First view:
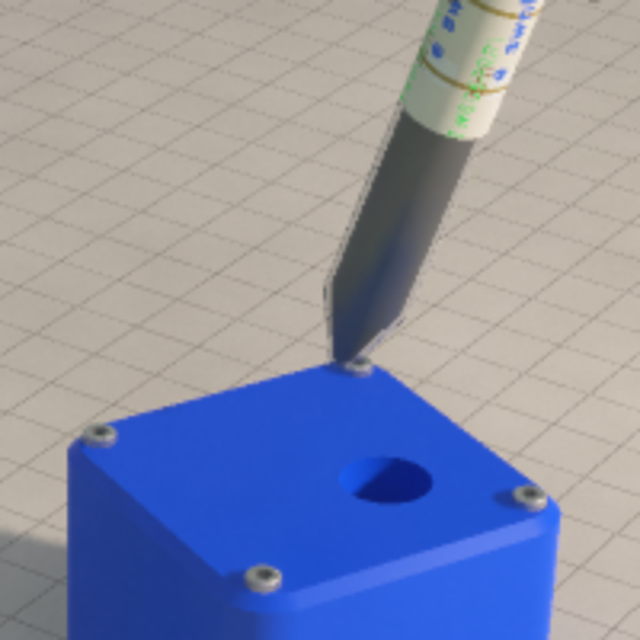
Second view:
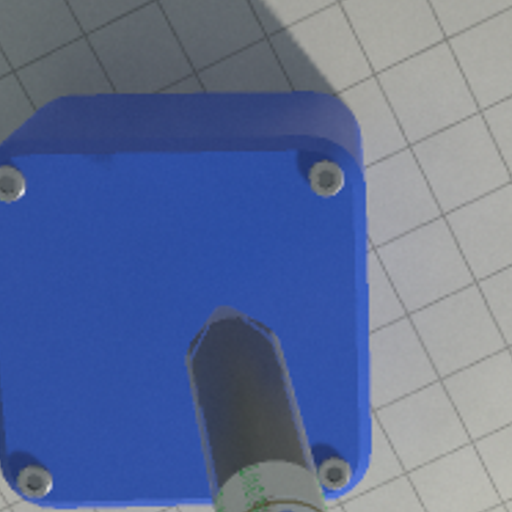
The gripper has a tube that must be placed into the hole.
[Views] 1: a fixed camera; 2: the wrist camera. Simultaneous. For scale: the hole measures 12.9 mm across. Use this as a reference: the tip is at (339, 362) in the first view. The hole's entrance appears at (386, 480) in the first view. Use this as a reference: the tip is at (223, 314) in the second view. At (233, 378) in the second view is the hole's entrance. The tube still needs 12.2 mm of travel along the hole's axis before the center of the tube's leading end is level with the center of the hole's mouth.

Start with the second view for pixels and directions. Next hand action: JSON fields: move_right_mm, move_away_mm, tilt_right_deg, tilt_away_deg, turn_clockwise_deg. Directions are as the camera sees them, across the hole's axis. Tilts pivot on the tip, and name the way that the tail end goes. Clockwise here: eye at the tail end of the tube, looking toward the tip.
{"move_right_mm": 3.2, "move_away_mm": 12.4, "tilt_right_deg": -13, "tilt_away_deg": -12, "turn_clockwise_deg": 0}
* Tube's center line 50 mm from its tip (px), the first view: (466, 60)
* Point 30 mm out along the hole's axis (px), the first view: (398, 283)
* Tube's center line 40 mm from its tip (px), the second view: (266, 494)
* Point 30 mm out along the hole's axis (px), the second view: (219, 452)
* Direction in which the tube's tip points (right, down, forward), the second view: [-0.23, -0.55, 0.80]
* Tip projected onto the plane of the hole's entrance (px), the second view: (229, 291)
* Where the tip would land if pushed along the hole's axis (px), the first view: (335, 439)

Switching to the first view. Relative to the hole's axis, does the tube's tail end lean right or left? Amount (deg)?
Right, 17 degrees

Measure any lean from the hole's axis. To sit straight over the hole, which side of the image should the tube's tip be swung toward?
Right

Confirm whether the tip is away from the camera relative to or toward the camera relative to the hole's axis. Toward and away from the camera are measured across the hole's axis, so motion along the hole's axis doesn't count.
Away
